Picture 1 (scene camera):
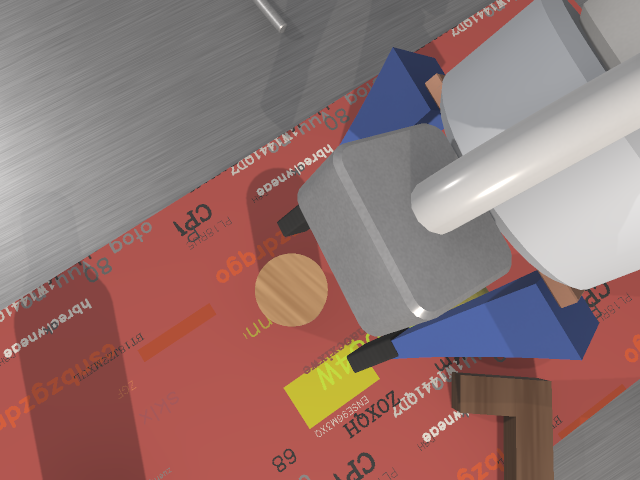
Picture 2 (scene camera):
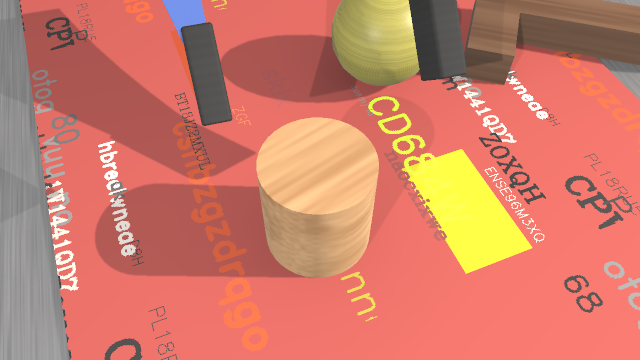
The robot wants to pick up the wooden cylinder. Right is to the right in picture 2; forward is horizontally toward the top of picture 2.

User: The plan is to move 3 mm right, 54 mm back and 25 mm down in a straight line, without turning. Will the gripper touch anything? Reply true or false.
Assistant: false
